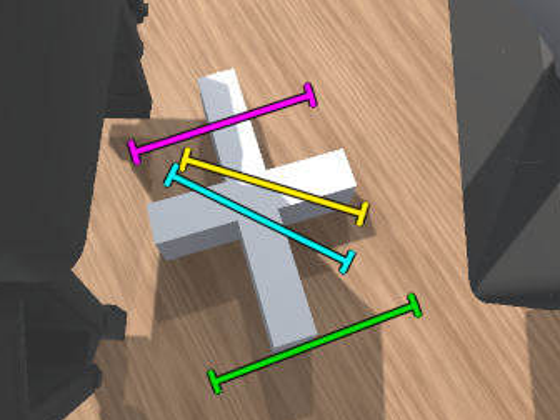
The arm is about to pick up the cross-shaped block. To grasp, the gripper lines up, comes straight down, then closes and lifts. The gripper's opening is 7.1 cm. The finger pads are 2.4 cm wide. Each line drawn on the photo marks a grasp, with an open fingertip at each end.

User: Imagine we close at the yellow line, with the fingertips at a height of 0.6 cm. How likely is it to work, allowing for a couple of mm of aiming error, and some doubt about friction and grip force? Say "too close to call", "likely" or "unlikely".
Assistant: likely
